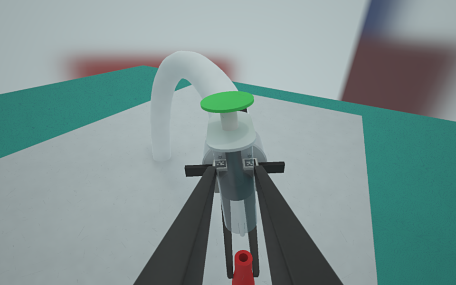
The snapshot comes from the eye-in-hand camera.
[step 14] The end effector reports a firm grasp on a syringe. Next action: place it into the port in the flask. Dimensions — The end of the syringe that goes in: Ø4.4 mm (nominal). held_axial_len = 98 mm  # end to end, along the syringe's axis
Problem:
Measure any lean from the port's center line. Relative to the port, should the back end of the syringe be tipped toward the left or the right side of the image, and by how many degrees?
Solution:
Toward the right side, 5 degrees
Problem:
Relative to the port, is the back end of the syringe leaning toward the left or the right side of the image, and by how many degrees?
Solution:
Toward the left side, 5 degrees
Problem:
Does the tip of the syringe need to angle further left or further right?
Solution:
Further left
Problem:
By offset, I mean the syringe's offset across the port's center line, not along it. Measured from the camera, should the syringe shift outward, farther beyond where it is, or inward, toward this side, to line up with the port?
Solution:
Inward
